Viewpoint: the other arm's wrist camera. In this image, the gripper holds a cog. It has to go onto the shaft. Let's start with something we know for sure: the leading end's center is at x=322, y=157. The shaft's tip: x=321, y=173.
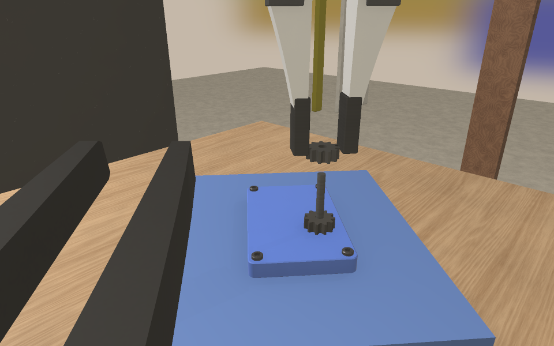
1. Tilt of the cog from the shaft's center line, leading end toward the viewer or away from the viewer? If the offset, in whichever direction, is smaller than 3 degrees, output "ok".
ok

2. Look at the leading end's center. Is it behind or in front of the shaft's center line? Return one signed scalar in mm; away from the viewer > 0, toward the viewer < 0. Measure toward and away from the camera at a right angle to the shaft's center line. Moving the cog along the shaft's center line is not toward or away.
0.0
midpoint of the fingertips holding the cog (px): x=323, y=150
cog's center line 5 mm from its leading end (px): x=322, y=150
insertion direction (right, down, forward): [0.00, 0.92, 0.39]
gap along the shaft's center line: 10.4 mm
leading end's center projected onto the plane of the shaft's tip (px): x=321, y=173
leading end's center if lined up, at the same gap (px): x=322, y=157
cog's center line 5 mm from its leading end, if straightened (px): x=322, y=150
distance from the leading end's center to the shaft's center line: 0.1 mm
